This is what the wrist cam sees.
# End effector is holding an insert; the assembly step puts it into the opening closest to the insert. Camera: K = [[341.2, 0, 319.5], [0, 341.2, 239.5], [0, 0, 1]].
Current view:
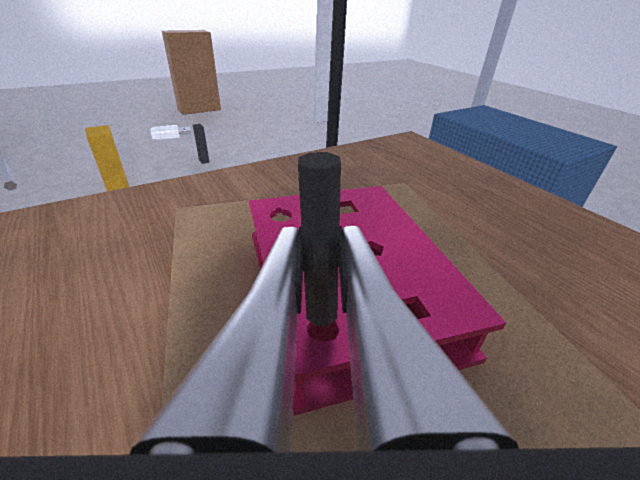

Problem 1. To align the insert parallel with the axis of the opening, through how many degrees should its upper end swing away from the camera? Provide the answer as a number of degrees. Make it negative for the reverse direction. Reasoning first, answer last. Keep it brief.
Lower end at [321, 313]
50 mm back along its center line: [319, 191]
If it were straight, that would be at [329, 194]
The difference has a component of 2.3 px away from the camera
At about 1.73 px/mm, that's 2.3 / 1.73 = 1.3 mm
Its upper end leans asin(1.3 / 50) = 1° that way, so its lower end points toward the camera
=> -1
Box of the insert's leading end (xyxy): [306, 302, 337, 325]
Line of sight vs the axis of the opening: 39°
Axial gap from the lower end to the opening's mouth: 8.7 mm
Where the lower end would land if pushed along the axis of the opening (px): [320, 329]
